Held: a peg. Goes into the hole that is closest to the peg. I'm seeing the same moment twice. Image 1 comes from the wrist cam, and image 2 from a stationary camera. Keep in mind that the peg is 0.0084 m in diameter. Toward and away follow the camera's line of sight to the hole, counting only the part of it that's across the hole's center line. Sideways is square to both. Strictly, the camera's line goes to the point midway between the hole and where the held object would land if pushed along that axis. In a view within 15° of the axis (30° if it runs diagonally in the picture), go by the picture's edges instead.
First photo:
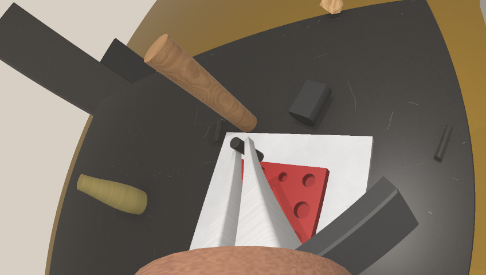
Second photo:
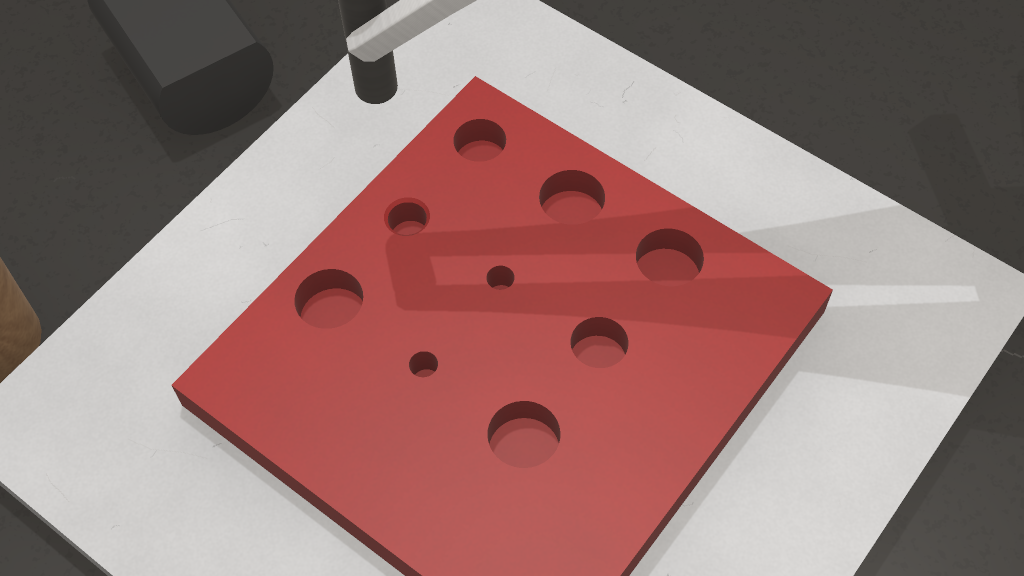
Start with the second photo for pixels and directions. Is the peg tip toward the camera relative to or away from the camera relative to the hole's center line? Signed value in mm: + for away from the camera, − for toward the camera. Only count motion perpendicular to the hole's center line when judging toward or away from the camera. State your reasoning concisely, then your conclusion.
The second photo: tip at [376, 88], hole at [406, 216]
The first photo: tip at [259, 157], hole at [282, 176]
Let g be the gap along the axis, d the offset away from the second photo's camera, and s the offset to the right in the second photo
s ≈ -2.2 mm
In the second photo it looks 25.6 mm out along the axis: 0.55 g + 0.83 d + 0.01 s = 25.6
In the first photo it looks 23.0 mm out along the axis: 0.51 g - 0.31 d - 0.8 s = 23.0
Solving: g = 43.1 mm, d = 2.3 mm
Answer: 2.3
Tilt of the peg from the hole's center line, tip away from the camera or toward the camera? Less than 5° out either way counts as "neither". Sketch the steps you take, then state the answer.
Tip at [376, 88]
20 mm back along its center line: [365, 22]
If it were straight, that would be at [365, 18]
The difference has a component of 3.3 px toward the camera
At about 4.17 px/mm, that's 3.3 / 4.17 = 0.8 mm
Its tail end leans asin(0.8 / 20) = 2° that way, so its tip points away from the camera
Answer: neither
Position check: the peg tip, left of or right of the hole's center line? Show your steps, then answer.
Tip at [376, 88], hole at [406, 216]
Gap along the axis ≈ 42.9 mm
Pushed straight in, it lands at [395, 209]
Its miss has a component of 9.9 px left
Scale that way ≈ 4.5 px/mm
Offset = 9.9 / 4.5 = 2.2 mm
Answer: left
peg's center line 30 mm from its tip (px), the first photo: [235, 143]
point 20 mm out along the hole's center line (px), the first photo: [272, 170]
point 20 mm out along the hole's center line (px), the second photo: [399, 164]
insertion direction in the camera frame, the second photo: [0.02, 0.50, 0.86]
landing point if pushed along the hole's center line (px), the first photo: [283, 173]
